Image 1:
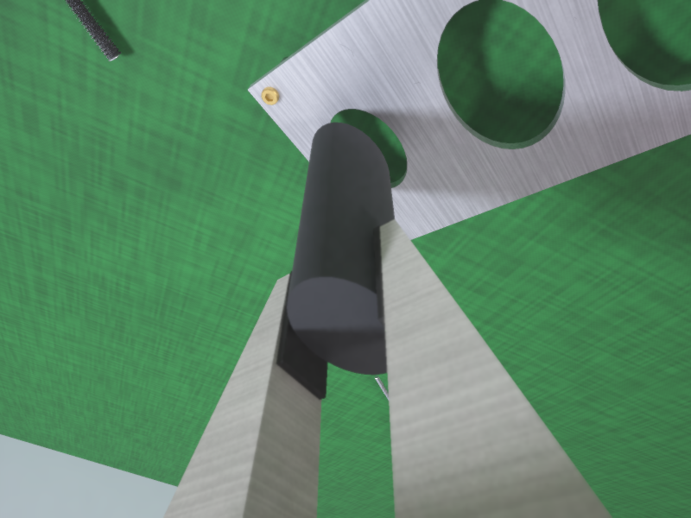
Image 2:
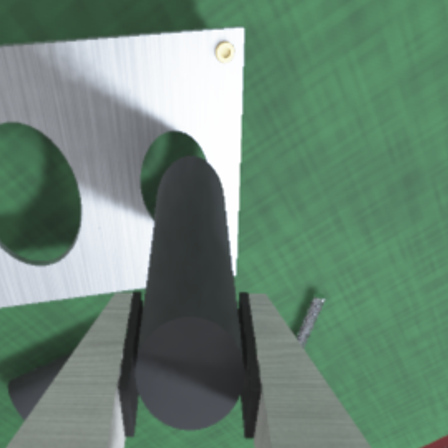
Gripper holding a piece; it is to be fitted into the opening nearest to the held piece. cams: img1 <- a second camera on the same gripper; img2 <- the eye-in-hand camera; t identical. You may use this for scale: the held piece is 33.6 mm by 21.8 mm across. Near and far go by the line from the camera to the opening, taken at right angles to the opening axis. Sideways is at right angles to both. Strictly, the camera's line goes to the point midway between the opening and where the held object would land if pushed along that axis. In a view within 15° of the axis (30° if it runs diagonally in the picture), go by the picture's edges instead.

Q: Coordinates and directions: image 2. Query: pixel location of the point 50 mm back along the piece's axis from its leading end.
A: [190, 310]
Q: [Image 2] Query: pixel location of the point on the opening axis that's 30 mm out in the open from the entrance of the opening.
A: [193, 229]
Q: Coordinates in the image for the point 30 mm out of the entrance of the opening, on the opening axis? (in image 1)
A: [355, 207]
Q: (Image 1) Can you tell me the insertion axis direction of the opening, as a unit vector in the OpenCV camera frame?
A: [0.16, -0.73, 0.67]
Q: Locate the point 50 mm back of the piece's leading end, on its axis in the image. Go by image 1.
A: [351, 264]
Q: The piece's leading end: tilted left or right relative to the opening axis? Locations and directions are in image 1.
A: left
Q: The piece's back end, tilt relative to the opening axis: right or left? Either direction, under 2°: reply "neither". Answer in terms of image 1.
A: right
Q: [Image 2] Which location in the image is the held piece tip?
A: [191, 207]
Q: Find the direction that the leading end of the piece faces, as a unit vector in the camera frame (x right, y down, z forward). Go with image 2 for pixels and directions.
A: [0.02, -0.64, 0.77]
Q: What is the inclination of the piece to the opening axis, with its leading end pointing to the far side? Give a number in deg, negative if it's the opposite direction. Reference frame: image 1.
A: 9
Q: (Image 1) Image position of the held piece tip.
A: [351, 166]
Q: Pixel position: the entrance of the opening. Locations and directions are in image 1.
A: [368, 151]
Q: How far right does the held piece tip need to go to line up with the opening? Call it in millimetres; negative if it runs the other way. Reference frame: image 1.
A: 4
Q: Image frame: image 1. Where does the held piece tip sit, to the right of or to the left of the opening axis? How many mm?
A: left, 4 mm
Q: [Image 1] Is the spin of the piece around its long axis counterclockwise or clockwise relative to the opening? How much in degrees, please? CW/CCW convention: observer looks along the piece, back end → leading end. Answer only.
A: clockwise, 2°
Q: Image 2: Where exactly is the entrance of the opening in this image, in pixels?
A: [175, 184]
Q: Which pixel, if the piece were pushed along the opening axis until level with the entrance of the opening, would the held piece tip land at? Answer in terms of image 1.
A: [356, 148]
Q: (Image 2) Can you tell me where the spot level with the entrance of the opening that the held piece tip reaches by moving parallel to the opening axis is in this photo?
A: [184, 192]
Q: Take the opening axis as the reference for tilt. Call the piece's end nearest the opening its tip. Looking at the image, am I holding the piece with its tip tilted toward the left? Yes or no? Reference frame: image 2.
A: No
